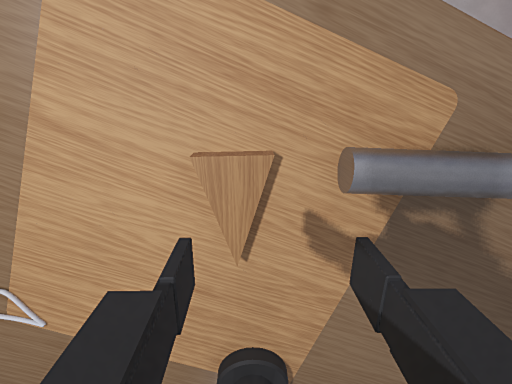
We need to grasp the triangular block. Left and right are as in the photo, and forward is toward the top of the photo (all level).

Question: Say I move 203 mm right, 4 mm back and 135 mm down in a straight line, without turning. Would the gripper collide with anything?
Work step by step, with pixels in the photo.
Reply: Path of the gripper's tip: (273, 261) to (484, 176)
Height above the table: 159 mm to 23 mm
After 212 mm, a finger hits the solid steel rod at (509, 182).
Answer: Yes.
